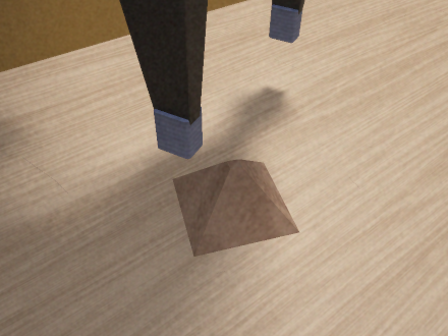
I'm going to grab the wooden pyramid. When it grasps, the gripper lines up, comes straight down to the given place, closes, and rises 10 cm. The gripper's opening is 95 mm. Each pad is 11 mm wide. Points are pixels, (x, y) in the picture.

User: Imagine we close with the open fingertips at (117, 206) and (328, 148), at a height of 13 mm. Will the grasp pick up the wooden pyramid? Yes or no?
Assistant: No
